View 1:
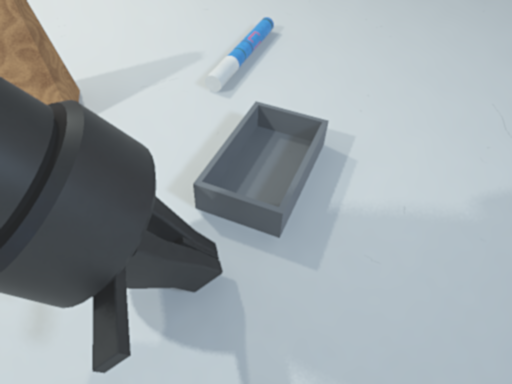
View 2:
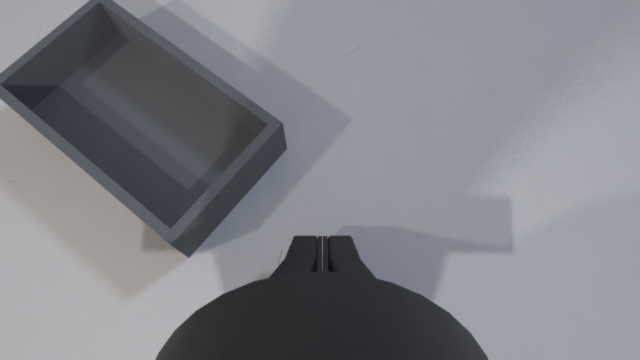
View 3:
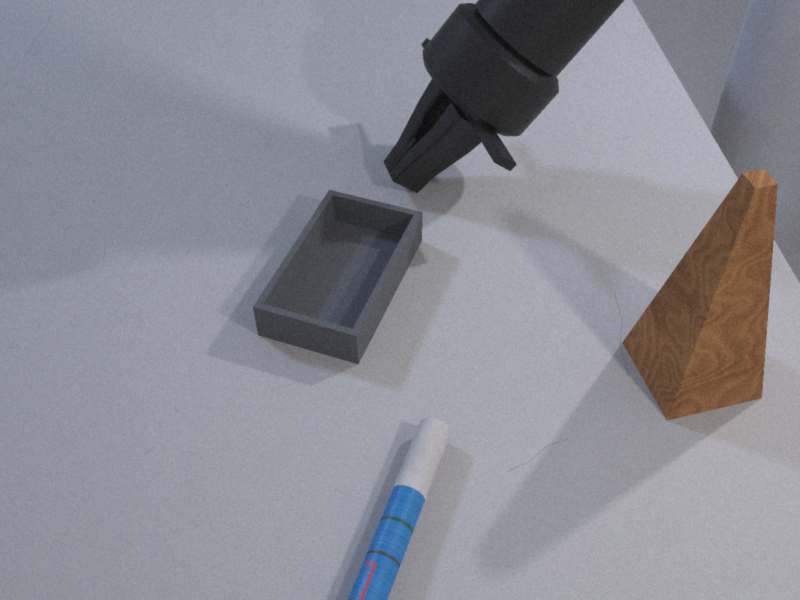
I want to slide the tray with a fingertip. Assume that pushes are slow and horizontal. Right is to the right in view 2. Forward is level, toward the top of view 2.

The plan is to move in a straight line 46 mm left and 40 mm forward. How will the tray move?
It slides along with almost no turn.

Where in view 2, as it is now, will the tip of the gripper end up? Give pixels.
[208, 163]
